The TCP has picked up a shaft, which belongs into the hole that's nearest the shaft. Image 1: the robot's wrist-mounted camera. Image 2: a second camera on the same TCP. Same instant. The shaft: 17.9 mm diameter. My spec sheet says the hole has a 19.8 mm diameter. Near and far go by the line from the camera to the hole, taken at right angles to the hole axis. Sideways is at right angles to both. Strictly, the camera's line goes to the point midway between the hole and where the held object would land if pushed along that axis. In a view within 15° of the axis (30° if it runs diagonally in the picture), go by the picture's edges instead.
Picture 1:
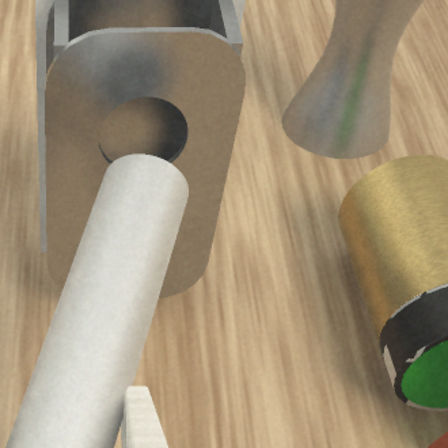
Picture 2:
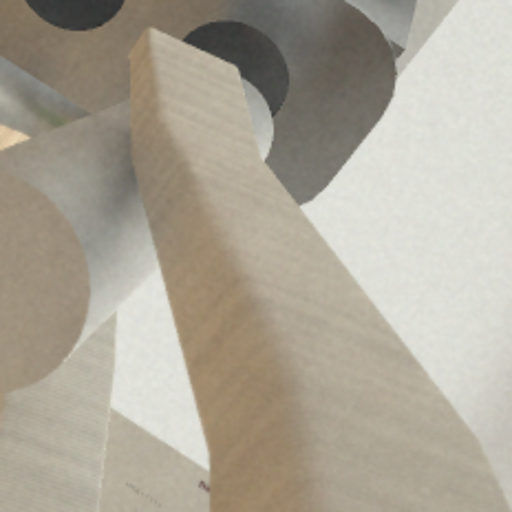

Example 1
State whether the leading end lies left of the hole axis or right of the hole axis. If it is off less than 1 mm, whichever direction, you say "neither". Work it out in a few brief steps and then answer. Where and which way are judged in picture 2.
Leading end at (214, 129), hole at (229, 77)
Gap along the axis ≈ 19.3 mm
Pushed straight in, it lands at (240, 79)
Its miss has a component of 10.6 px right
Scale that way ≈ 6.07 px/mm
Offset = 10.6 / 6.07 = 1.7 mm
Answer: Right
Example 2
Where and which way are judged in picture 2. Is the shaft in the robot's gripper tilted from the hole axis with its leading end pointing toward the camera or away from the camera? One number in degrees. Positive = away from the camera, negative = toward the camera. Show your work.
Leading end at (214, 129)
50 mm back along its center line: (134, 181)
If it were straight, that would be at (123, 308)
The difference has a component of 105.6 px toward the camera
At about 7.03 px/mm, that's 105.6 / 7.03 = 15.0 mm
Its rear end leans asin(15.0 / 50) = 17° that way, so its leading end points away from the camera
Answer: +17
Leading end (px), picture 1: (145, 187)
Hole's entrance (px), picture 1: (143, 137)
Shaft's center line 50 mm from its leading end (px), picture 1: (78, 391)
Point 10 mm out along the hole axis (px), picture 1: (145, 165)
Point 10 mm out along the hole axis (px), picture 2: (216, 101)
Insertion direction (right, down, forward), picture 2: [0.31, -0.45, 0.84]
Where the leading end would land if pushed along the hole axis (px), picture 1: (140, 130)
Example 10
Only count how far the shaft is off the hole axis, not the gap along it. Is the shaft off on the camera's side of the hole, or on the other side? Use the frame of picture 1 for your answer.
the camera's side
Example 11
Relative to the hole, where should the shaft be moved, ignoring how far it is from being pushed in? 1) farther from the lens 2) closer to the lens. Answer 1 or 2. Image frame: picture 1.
1
